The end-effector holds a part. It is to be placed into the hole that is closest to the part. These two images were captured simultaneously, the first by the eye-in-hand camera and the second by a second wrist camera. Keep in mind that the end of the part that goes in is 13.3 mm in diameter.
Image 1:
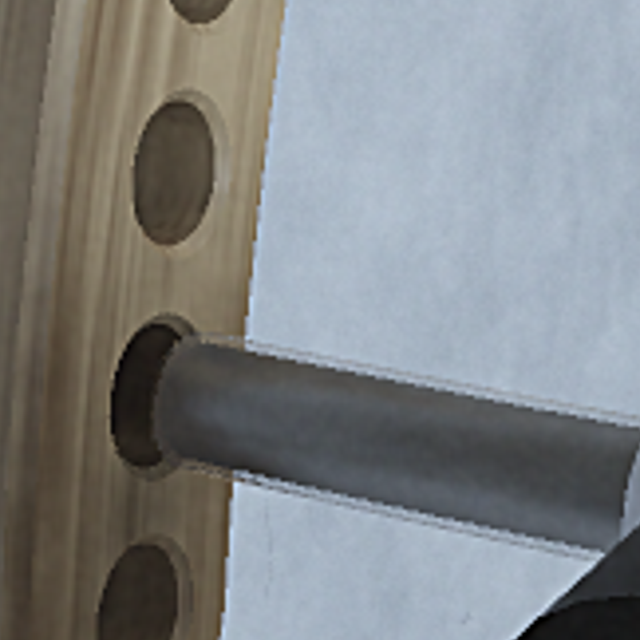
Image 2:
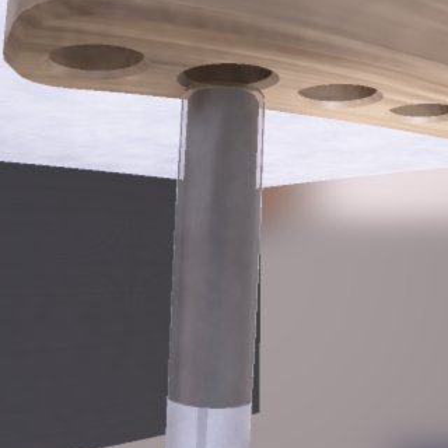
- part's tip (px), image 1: (184, 397)
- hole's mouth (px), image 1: (160, 397)
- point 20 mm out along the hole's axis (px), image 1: (335, 429)
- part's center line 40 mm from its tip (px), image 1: (559, 477)
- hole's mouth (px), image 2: (228, 79)
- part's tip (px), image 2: (223, 91)
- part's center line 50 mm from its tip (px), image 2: (209, 406)
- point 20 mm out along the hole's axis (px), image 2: (228, 205)
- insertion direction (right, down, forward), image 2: [0.00, -1.00, 0.00]
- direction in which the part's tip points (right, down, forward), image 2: [0.05, -1.00, -0.01]
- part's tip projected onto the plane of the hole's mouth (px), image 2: (223, 82)
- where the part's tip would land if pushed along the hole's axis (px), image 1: (171, 395)

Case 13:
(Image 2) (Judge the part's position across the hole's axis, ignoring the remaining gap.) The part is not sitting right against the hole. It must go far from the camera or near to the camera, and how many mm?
Near to the camera, by 1.6 mm.

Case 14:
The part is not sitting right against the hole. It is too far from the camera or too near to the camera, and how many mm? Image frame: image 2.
Too far from the camera, by 1.6 mm.

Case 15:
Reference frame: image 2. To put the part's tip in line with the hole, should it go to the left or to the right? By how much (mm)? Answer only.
right, 0.7 mm

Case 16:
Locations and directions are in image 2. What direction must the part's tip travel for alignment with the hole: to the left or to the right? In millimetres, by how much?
right, 0.7 mm

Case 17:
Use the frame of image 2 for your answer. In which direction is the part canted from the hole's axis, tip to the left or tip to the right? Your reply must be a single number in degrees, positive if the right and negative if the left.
2.7

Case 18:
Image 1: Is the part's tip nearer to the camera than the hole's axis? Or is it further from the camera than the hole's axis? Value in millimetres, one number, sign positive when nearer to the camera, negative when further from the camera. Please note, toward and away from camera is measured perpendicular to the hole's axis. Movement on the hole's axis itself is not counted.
-1.7
